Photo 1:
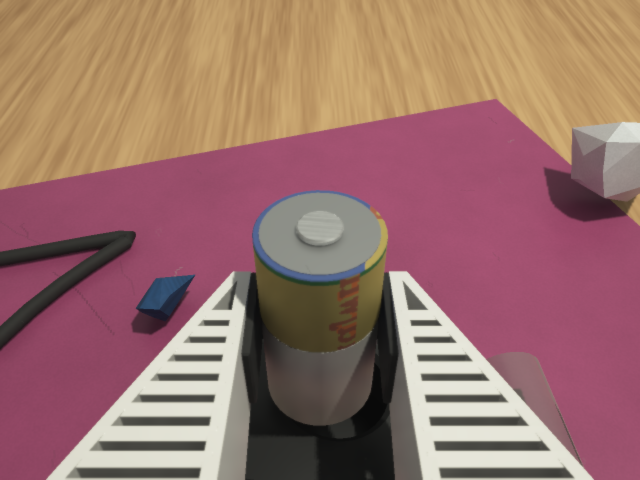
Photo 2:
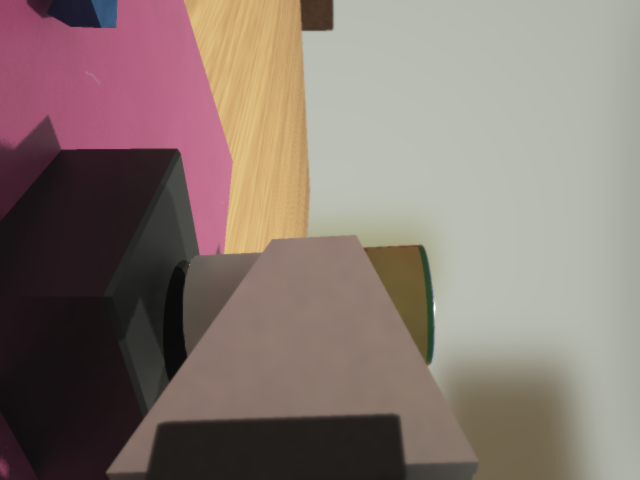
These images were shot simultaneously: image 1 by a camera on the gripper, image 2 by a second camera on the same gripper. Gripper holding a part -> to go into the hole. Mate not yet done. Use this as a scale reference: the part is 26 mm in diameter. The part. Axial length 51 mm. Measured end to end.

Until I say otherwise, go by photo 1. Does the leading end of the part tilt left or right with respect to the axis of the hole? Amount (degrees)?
right, 2°

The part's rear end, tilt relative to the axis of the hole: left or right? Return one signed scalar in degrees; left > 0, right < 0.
+2

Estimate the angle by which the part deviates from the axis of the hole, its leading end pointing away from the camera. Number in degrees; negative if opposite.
-1

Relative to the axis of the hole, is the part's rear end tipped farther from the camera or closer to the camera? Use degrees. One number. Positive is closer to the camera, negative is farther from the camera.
-1

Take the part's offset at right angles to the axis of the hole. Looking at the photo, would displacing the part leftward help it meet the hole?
No

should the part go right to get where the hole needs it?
yes

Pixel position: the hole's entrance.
(337,386)

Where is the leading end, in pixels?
(319,378)

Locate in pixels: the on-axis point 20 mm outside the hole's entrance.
(342,340)

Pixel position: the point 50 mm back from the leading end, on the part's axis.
(319,230)

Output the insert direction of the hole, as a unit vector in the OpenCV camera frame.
[-0.04, 0.72, 0.70]

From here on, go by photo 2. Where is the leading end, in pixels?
(198,314)

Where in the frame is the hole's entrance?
(183,325)

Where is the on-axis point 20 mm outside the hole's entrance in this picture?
(270,325)

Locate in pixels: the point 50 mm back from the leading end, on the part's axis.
(425,304)

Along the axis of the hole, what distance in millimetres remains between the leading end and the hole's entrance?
4.3 mm

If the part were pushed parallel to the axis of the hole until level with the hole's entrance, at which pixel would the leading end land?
(178,314)

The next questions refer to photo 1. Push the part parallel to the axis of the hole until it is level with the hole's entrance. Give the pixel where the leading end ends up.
(319,388)

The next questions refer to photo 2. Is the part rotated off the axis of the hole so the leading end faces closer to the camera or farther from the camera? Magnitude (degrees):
farther, 1°

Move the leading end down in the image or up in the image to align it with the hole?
down

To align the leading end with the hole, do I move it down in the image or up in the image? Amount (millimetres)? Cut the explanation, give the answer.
down, 2.5 mm

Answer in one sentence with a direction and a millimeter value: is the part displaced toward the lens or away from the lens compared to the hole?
It is displaced 4.0 mm toward the lens.

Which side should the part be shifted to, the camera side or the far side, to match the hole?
The far side, 4.0 mm.
